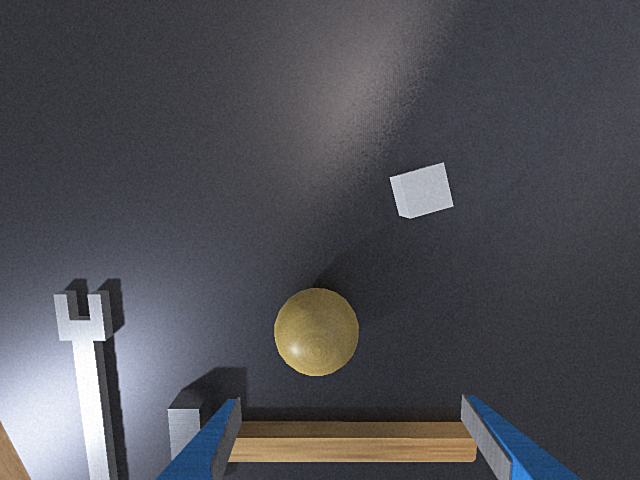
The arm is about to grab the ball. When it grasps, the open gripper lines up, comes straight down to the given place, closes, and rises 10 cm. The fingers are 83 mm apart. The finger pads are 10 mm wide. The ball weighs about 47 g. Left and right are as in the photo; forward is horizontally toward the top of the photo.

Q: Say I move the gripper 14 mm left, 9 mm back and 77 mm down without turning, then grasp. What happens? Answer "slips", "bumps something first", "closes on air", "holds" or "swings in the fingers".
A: holds
